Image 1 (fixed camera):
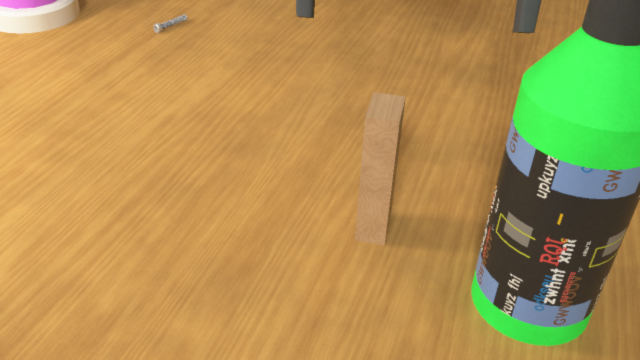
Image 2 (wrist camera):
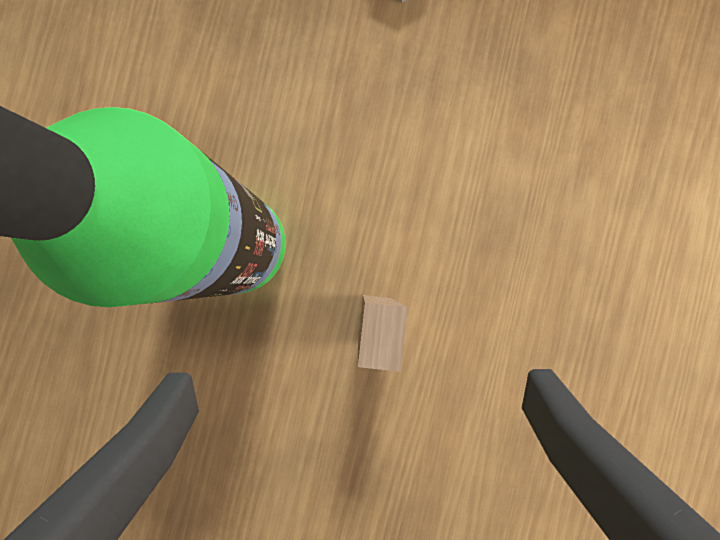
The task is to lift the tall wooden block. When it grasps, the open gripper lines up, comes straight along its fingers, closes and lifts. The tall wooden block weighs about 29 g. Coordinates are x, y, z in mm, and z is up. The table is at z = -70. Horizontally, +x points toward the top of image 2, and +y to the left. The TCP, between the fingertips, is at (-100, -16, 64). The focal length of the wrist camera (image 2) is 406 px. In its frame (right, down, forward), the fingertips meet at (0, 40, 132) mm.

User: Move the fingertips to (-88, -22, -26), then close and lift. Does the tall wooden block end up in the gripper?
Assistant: Yes
